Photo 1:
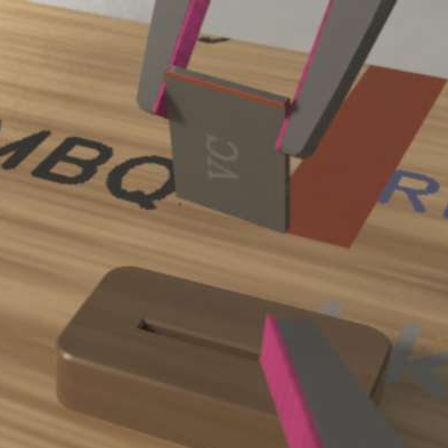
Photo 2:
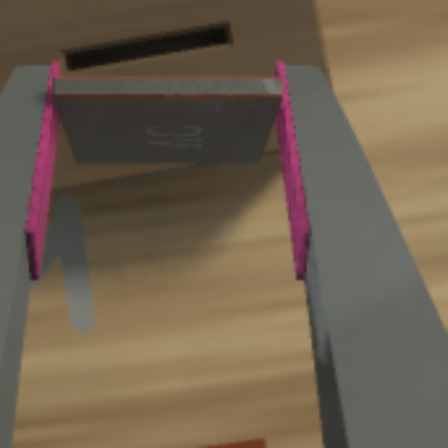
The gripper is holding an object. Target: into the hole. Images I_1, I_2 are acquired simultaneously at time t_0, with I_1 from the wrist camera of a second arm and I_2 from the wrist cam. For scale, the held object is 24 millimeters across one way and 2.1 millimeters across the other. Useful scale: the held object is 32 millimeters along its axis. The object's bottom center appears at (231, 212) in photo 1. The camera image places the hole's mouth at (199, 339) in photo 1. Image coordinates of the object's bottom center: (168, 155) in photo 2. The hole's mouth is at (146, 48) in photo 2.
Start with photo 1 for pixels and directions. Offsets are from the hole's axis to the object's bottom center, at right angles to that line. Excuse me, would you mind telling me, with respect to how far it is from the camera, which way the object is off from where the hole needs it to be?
Too far from the camera

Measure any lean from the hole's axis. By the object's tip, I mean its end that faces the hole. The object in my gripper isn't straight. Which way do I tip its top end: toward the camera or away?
Away from the camera.

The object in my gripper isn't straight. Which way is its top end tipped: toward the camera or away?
Toward the camera.

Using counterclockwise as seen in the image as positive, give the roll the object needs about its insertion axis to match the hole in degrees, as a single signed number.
10

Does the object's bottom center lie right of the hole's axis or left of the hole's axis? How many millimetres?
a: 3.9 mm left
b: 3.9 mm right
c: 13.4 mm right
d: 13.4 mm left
b

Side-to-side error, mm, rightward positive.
3.9 mm

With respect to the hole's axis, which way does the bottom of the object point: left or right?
right

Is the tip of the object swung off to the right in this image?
Yes.
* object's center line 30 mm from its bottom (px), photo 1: (225, 92)
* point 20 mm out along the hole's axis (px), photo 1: (207, 256)
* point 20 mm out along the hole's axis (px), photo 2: (143, 38)
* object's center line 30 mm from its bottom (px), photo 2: (167, 91)
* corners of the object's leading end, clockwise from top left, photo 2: (76, 147), (259, 147), (260, 163), (76, 163)
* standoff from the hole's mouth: 20.5 mm
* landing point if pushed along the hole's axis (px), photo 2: (168, 152)
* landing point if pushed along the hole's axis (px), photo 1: (223, 295)

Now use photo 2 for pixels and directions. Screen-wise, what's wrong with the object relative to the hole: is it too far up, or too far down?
It's too far down on the screen.
